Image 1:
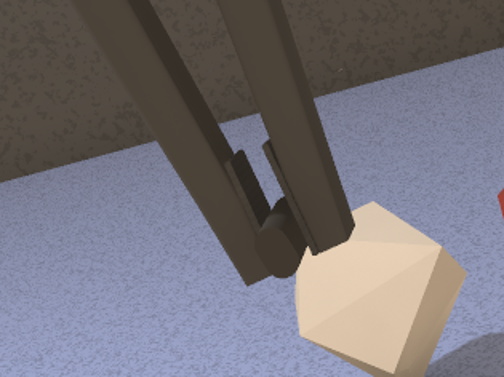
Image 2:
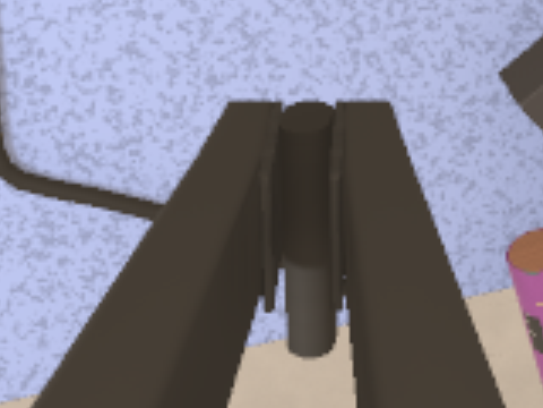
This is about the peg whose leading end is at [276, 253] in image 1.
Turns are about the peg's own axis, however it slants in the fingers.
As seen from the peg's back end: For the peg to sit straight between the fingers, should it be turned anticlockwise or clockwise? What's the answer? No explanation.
anticlockwise
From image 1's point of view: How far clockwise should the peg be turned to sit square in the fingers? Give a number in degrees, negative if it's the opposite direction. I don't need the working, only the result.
8
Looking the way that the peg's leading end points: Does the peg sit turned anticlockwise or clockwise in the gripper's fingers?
clockwise
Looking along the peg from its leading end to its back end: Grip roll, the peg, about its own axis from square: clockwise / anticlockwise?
anticlockwise
